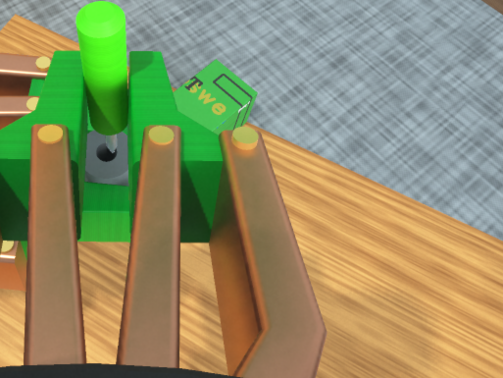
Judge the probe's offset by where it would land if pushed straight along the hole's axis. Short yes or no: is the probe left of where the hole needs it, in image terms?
No

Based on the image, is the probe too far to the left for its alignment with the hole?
No

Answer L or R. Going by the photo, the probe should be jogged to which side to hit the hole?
L

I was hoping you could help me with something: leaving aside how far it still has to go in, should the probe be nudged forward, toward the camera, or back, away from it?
back

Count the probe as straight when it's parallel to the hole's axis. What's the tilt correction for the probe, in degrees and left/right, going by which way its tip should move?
3° left

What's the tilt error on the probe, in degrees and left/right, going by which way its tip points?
3° right
